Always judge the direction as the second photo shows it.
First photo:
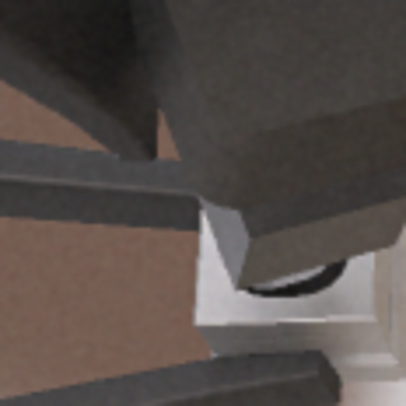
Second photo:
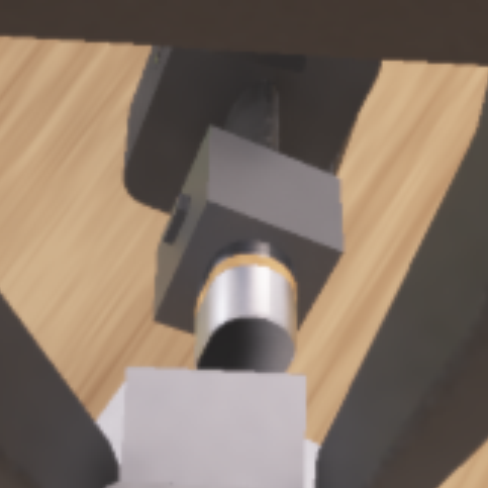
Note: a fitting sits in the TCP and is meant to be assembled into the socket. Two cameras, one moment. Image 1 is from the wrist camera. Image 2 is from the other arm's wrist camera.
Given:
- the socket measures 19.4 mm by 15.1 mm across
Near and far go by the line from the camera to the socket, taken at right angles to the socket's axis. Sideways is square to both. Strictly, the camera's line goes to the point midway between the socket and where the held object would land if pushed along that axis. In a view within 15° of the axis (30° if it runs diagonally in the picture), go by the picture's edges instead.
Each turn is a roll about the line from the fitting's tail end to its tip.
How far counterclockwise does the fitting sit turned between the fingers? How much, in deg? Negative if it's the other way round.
-23

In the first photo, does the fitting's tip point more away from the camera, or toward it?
away

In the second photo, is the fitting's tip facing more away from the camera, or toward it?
toward
